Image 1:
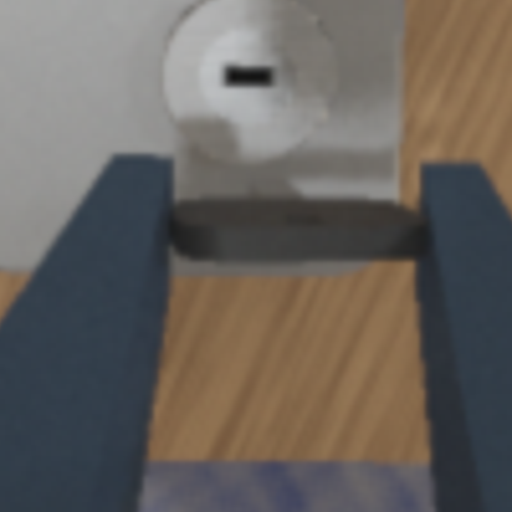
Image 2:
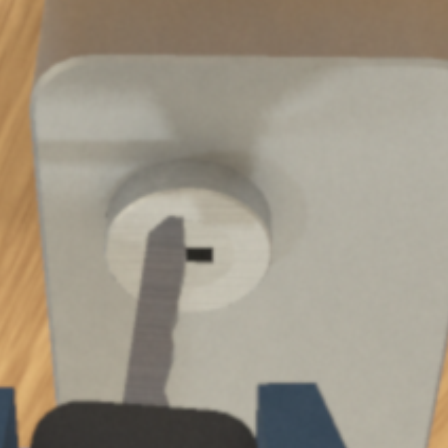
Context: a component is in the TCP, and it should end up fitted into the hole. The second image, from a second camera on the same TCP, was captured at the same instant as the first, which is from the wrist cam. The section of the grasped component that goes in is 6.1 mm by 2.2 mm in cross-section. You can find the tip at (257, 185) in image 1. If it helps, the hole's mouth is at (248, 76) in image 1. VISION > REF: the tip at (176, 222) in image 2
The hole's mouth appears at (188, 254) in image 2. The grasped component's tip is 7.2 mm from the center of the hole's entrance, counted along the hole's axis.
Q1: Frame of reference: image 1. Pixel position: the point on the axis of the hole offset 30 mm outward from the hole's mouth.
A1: (248, 113)
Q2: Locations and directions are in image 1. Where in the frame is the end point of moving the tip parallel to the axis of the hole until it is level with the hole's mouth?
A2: (257, 173)
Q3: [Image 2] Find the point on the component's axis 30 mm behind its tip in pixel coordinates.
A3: (148, 427)
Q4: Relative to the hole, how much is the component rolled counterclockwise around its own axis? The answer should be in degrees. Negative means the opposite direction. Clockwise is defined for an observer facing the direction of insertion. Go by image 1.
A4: 0
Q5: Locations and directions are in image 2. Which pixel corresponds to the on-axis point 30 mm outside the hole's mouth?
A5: (185, 433)
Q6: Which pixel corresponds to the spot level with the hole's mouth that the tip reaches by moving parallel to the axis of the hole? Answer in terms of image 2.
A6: (177, 183)
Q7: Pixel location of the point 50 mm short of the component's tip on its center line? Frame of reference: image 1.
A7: (307, 241)
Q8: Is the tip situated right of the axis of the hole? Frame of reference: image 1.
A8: Yes
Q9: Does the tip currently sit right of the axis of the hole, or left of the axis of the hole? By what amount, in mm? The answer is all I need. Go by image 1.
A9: Right, 1.2 mm
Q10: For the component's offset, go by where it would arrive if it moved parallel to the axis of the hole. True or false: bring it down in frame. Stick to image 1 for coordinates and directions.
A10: False
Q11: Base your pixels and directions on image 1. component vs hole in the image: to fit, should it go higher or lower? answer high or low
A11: high
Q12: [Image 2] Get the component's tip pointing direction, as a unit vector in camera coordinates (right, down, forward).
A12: [0.09, -0.76, 0.64]
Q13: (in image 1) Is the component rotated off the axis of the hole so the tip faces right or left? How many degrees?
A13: Left, 5°
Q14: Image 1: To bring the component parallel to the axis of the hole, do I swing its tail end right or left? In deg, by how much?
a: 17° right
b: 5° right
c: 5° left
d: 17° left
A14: c
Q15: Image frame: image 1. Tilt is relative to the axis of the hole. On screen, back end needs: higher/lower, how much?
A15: Lower, 5°
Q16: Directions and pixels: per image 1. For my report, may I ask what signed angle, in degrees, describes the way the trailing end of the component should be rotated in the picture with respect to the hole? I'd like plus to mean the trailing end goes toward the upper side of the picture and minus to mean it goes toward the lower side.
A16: -5°
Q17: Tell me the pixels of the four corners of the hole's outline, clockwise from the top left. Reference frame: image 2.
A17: (162, 246), (213, 247), (213, 262), (163, 261)
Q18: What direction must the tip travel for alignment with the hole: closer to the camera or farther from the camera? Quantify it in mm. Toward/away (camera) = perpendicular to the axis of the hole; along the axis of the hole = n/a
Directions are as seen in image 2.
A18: Farther, 12.1 mm
